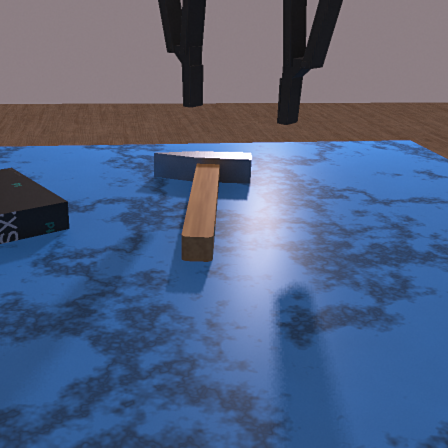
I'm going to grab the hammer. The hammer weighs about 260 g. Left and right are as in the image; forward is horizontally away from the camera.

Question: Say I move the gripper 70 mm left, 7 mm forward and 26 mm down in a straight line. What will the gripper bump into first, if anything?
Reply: Nothing
